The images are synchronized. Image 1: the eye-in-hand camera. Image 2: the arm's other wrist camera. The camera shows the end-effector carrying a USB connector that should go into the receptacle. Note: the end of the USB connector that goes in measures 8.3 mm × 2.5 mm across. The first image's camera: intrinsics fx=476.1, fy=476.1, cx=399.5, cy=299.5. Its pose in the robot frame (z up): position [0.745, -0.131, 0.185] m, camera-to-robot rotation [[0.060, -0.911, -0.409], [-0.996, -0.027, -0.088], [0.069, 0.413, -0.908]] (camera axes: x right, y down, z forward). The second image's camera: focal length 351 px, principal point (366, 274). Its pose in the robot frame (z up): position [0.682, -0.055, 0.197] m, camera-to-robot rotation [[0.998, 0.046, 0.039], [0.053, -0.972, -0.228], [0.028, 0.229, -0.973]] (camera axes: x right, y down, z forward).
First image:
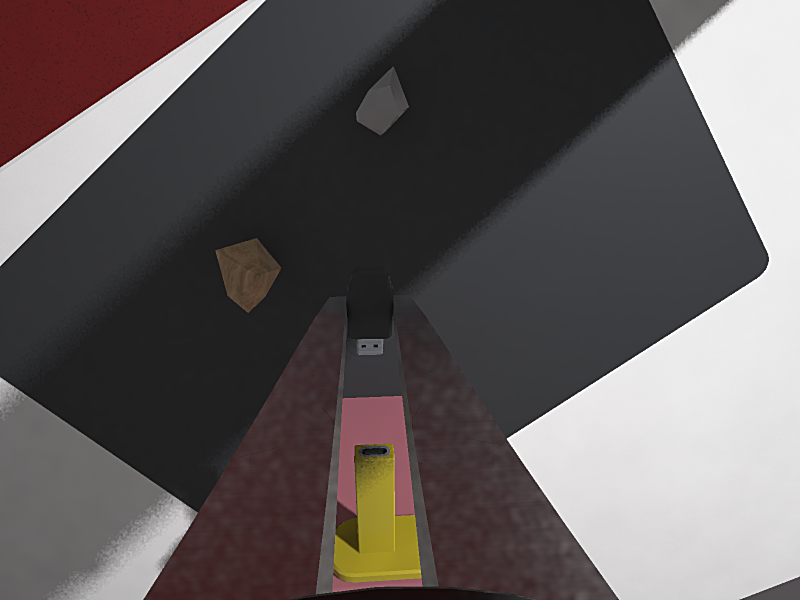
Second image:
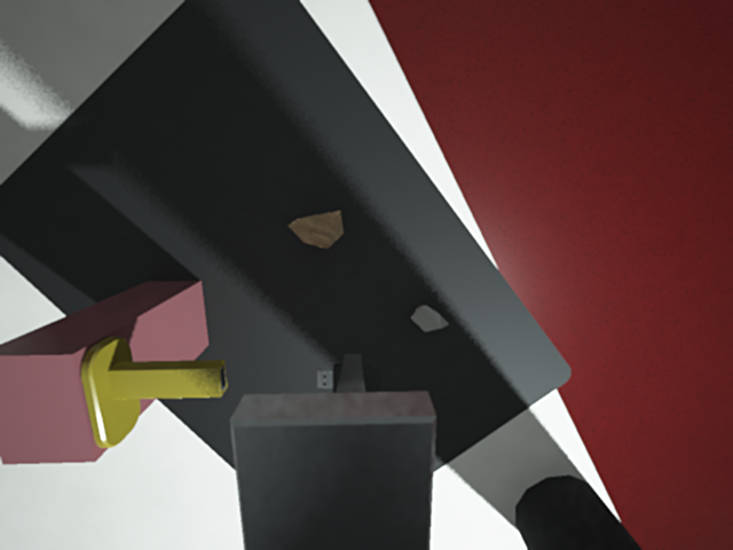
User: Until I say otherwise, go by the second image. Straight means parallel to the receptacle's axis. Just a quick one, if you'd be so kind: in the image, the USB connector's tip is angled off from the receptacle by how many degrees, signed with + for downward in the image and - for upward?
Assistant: -3.0°
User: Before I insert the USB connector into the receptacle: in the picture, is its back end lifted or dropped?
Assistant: Dropped
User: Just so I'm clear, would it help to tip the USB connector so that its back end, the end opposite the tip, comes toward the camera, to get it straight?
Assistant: No
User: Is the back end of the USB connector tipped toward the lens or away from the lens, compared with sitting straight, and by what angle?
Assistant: Toward the lens, 2.0°
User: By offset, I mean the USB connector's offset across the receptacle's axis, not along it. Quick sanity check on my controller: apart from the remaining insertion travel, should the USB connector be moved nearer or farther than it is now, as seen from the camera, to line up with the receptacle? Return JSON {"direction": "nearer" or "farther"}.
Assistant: {"direction": "farther"}
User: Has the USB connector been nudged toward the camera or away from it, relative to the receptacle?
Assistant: Toward it
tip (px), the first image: (369, 353)
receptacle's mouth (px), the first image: (374, 451)
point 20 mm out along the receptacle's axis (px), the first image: (372, 405)
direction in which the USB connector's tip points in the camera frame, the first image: [-0.03, 0.89, 0.46]
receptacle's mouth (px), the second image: (223, 378)
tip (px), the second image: (317, 378)
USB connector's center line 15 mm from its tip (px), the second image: (351, 379)
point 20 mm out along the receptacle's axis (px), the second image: (268, 377)
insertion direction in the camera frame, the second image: [-1.00, 0.01, -0.03]
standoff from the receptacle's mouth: 42.1 mm
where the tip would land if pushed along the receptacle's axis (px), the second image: (220, 380)
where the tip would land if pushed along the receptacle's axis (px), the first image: (372, 457)
